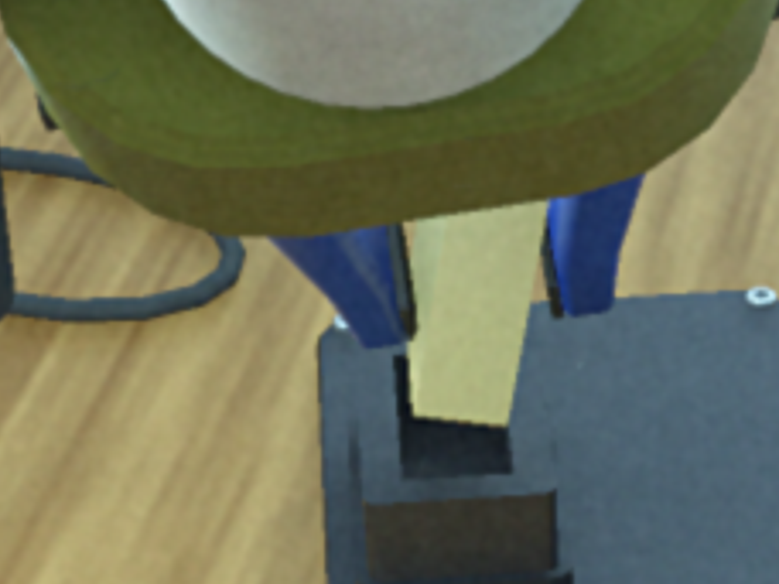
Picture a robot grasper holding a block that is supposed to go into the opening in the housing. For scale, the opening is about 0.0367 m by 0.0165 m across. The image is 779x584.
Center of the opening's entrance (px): (451, 412)
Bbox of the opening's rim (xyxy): [392, 348, 514, 480]
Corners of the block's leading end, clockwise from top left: (408, 303), (489, 313), (501, 425), (417, 416)
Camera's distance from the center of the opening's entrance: 57.0 cm
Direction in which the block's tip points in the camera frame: [-0.20, 0.80, 0.57]
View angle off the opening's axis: 59°
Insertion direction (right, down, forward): [0.00, 0.80, 0.60]
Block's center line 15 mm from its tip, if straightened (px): (448, 274)
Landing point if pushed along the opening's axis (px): (458, 434)
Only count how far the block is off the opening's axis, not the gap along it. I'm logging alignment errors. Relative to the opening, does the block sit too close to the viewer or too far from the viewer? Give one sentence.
It sits too close to the viewer.
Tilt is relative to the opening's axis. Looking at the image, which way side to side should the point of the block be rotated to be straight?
Right
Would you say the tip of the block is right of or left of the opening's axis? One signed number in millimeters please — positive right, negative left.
0.7
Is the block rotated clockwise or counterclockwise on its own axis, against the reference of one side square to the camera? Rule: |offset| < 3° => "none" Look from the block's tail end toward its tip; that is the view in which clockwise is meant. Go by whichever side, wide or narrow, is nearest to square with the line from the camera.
Counterclockwise
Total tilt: 12°
